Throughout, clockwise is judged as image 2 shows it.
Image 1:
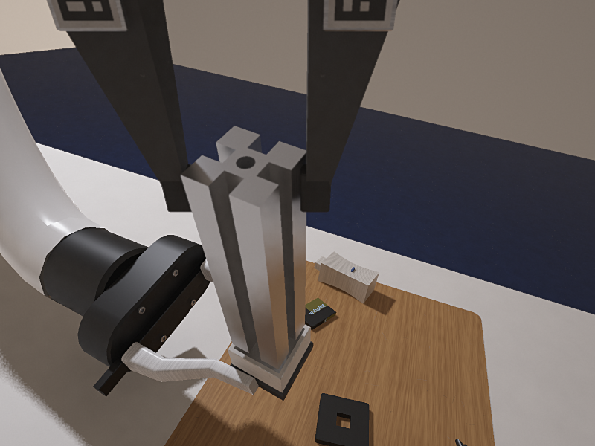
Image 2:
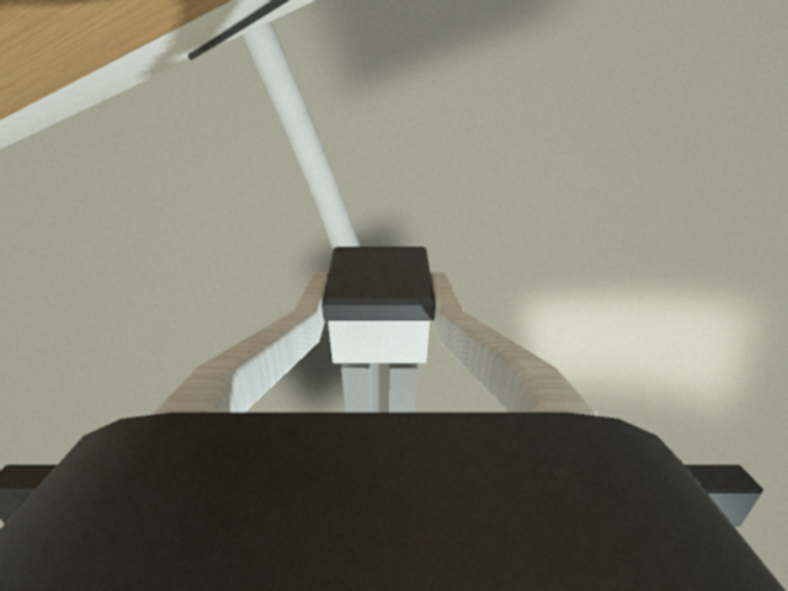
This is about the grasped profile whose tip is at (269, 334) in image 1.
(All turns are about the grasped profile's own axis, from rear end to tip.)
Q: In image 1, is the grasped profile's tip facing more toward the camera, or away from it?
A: Away
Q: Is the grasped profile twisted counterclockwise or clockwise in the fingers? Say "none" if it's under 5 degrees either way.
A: Counterclockwise
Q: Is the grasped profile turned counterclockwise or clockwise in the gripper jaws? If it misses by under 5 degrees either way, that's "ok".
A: Counterclockwise
